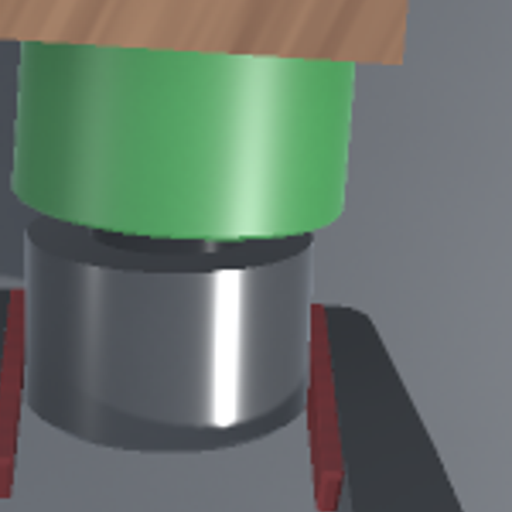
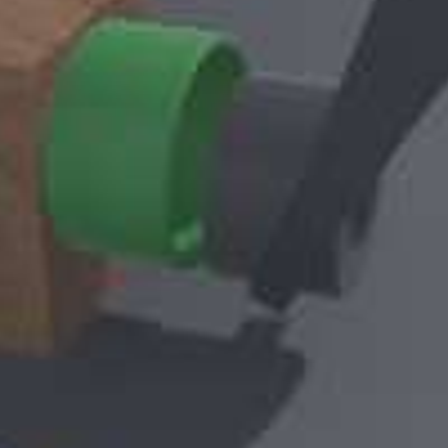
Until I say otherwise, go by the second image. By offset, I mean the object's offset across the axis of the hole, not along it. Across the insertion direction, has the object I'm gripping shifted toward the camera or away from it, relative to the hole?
It has shifted away from the camera.

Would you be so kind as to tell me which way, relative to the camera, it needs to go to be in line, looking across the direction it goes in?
Toward the camera

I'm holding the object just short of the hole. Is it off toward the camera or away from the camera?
It's off away from the camera.

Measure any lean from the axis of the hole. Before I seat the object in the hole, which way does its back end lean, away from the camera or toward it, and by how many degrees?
Away from the camera, by 3 degrees.

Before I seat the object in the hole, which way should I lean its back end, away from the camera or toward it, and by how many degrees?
Toward the camera, by 3 degrees.

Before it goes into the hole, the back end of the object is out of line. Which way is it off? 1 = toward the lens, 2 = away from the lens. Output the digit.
2

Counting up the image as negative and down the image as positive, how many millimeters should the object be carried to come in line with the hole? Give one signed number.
-2.1 mm

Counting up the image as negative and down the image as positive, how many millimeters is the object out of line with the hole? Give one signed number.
+2.1 mm

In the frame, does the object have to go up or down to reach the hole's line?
It has to go up in the frame.
